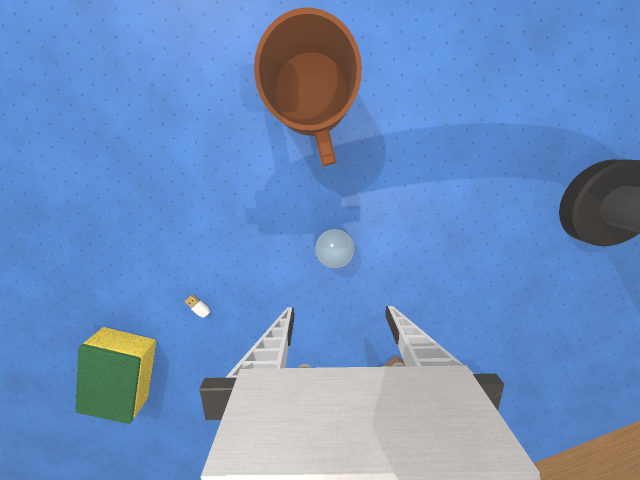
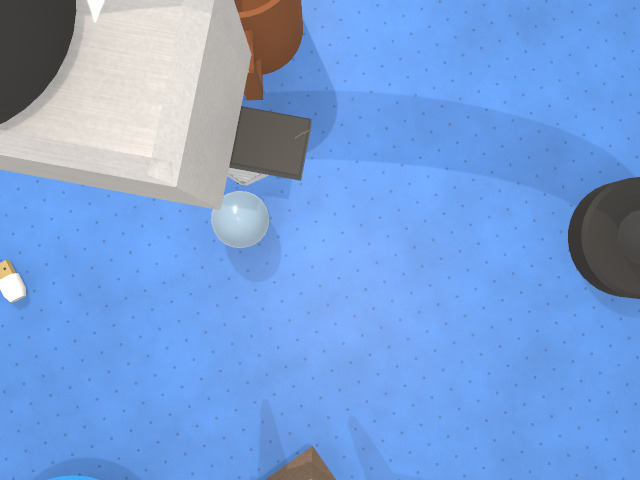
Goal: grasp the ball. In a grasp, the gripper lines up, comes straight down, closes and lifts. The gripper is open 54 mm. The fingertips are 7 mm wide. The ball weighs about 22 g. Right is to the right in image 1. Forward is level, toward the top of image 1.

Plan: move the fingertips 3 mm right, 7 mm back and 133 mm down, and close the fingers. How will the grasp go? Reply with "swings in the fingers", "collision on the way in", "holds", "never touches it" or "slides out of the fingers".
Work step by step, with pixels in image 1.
Open fingertips: (308, 248) and (359, 247)
Their height above the table: 24 mm
Way in: clear.
The fingers overlap it by 17 mm from their tips.
Width at the pads: 40 mm
Once gripped, the pads press on it about 10° from head-on.
Weight: about 22 g
Center of mass: (334, 248), 2 mm horizontally from the middle of where it's gripped
The pads can hold that.
Answer: holds

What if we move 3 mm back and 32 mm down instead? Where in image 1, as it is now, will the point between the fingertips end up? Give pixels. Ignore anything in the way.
(336, 290)

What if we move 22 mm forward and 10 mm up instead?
(341, 287)

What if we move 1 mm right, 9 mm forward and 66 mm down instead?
(335, 257)

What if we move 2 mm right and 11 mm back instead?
(342, 327)
